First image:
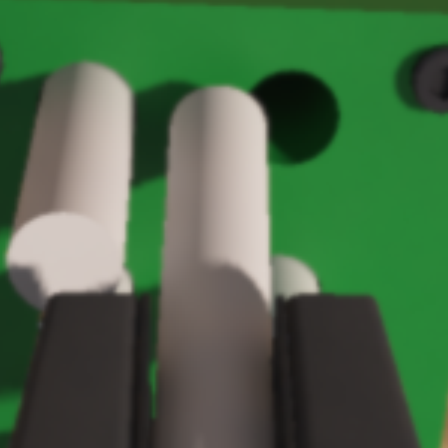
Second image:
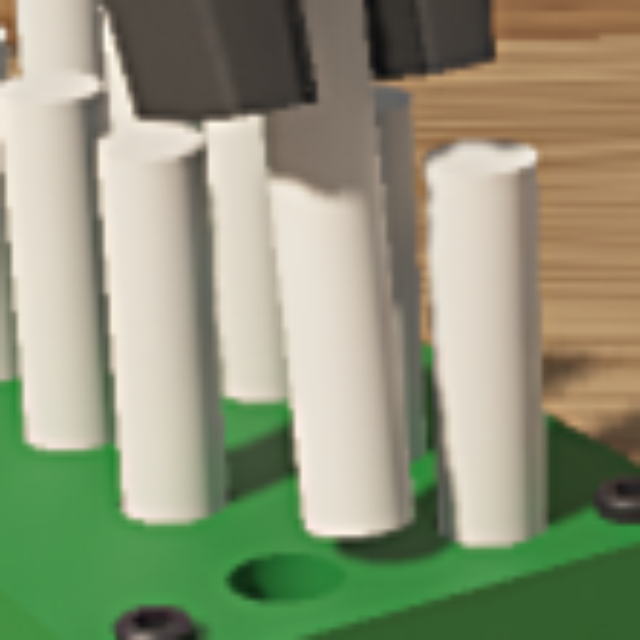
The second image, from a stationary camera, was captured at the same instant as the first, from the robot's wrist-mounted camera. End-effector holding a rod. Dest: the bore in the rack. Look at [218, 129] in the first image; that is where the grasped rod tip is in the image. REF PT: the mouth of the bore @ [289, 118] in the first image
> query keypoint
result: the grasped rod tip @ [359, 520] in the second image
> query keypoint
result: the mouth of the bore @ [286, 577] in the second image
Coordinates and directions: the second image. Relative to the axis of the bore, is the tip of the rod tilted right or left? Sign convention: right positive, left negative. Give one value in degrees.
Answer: 3

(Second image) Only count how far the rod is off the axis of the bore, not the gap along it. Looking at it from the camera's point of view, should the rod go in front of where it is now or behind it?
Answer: front

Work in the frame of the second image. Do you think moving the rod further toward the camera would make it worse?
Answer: No

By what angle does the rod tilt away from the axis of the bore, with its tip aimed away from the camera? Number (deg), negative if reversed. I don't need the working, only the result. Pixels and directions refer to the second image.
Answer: -8

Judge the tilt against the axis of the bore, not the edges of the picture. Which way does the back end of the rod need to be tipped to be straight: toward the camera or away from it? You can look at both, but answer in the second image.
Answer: The back end needs to be tipped toward the camera.

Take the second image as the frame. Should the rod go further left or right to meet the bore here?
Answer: left

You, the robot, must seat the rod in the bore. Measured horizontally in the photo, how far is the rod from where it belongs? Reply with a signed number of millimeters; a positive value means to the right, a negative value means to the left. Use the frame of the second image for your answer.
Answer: +6 mm
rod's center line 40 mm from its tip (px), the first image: [213, 435]
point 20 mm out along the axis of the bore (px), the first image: [305, 214]
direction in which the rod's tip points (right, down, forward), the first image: [0.01, -0.70, 0.71]
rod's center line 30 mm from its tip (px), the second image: [320, 134]
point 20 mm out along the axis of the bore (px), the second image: [272, 332]
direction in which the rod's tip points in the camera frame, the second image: [0.10, 0.96, 0.26]
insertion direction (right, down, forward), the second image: [0.05, 0.91, 0.40]
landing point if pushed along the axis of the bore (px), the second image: [361, 557]
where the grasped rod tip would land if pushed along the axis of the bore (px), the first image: [217, 115]
